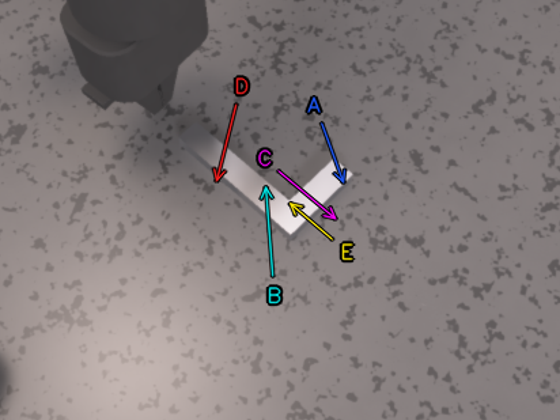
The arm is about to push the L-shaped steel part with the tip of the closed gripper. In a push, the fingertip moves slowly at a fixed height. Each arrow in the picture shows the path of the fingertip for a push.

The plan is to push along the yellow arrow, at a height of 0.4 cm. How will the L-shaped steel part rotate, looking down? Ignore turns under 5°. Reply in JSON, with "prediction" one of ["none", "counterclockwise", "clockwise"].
{"prediction": "none"}
